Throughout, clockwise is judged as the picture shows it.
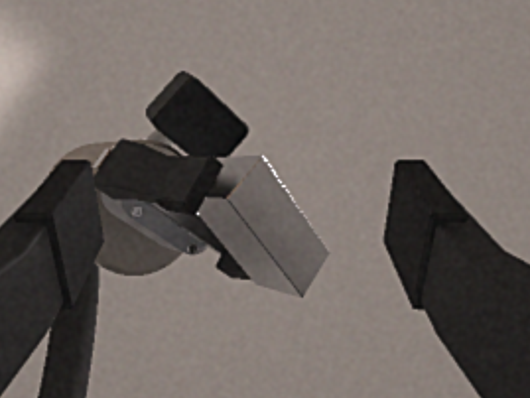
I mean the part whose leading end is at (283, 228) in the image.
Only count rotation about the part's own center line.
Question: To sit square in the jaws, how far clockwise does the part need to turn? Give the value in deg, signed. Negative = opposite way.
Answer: -13
